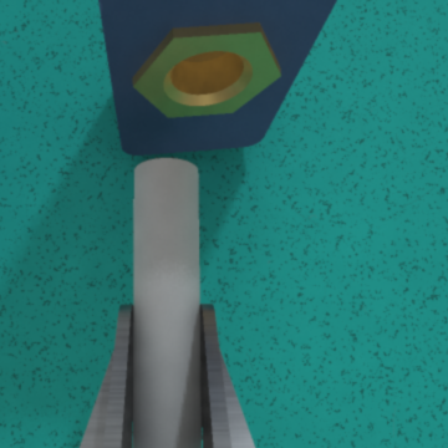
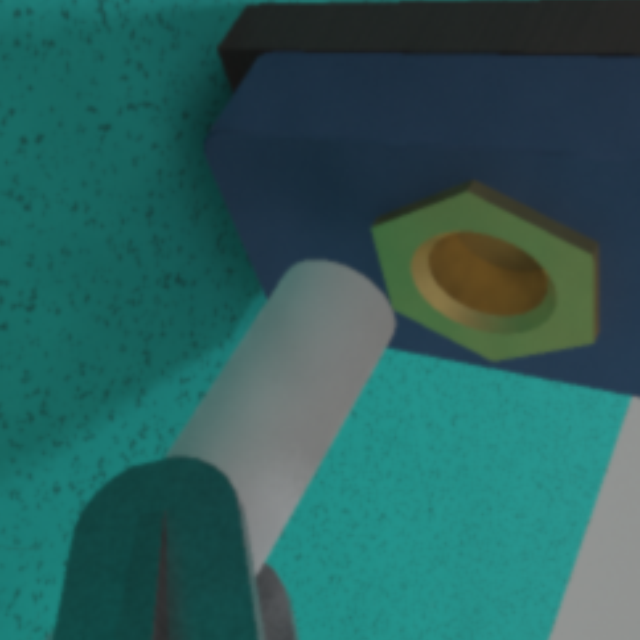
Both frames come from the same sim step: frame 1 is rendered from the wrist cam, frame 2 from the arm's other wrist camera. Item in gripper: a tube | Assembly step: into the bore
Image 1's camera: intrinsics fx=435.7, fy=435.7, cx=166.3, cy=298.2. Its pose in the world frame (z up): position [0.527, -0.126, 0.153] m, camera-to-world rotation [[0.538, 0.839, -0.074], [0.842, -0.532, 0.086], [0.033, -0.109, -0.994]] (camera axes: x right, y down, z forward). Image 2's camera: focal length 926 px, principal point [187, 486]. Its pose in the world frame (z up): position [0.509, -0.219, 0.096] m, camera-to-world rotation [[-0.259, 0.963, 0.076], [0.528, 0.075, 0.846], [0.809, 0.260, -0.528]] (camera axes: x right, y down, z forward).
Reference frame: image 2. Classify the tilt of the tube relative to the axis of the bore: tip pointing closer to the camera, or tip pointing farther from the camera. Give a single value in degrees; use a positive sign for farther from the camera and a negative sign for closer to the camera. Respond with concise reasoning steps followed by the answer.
If it were straight, the tube would be seen about 58° from end-on
It's seen about 53° from end-on
Its rear end leans 58 - 53 = 5° closer to the camera, so its tip points farther from the camera
Answer: 5
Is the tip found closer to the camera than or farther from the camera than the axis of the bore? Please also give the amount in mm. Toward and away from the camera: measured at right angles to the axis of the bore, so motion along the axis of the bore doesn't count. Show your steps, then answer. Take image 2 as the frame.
Image 2: tip at [336, 307], bore at [481, 285]
Image 1: tip at [166, 172], bore at [207, 81]
Let g be the gap along the axis, d the offset away from image 2's camera, and s the offset to the right in image 2
s ≈ -17.2 mm
In image 2 it looks 10.4 mm out along the axis: 0.8 g + 0.6 d + 0.04 s = 10.4
In image 1 it looks -14.1 mm across the axis (right is positive): 0.79 d + 0.61 s = -14.1
Solving: g = 17.3 mm, d = -4.6 mm
Answer: closer, 4.6 mm
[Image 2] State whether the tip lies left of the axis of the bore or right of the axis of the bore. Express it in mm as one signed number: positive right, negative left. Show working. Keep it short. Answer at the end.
Tip at [336, 307], bore at [481, 285]
Gap along the axis ≈ 17.3 mm
Pushed straight in, it lands at [385, 218]
Its miss has a component of 115.6 px left
Scale that way ≈ 6.71 px/mm
Offset = 115.6 / 6.71 = 17.2 mm
Answer: -17.2
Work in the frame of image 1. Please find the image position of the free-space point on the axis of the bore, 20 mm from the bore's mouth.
[216, 157]
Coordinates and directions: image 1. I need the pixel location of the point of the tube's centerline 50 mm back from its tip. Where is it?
[166, 354]
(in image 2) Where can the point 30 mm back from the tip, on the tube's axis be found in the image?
[238, 468]
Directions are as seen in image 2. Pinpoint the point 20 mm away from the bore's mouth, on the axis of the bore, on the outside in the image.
[430, 389]
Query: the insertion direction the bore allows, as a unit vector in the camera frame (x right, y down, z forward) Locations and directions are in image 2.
[0.47, -0.82, 0.32]
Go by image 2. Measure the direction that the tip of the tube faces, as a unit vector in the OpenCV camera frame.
[0.49, -0.78, 0.40]
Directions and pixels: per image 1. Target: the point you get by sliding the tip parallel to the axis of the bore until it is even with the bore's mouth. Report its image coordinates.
[160, 113]
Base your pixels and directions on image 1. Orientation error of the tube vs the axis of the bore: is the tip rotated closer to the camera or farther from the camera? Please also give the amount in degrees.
farther, 1 deg
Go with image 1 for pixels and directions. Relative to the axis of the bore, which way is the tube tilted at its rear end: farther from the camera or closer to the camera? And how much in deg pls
closer, 1 deg
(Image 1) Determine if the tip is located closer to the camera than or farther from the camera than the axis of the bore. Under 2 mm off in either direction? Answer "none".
farther
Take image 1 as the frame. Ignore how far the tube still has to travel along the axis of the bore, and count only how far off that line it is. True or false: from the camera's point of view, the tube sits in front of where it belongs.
False
